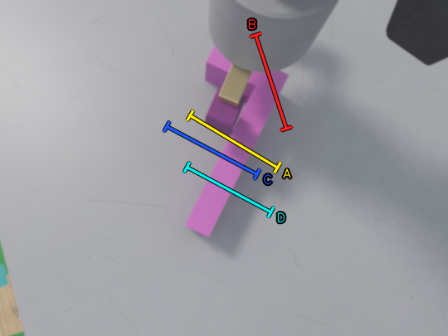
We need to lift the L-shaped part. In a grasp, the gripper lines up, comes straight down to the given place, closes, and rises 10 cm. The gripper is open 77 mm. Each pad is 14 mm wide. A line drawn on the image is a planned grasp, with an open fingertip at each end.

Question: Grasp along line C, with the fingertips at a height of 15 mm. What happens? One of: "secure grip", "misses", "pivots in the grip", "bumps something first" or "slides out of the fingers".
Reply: secure grip
